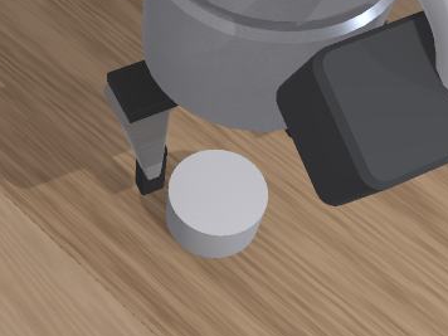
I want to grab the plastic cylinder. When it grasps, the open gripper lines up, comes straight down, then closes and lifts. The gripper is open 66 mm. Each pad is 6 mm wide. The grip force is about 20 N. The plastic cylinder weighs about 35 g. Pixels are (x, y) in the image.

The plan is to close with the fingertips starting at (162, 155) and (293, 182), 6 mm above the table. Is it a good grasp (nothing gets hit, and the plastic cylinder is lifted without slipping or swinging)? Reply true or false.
false
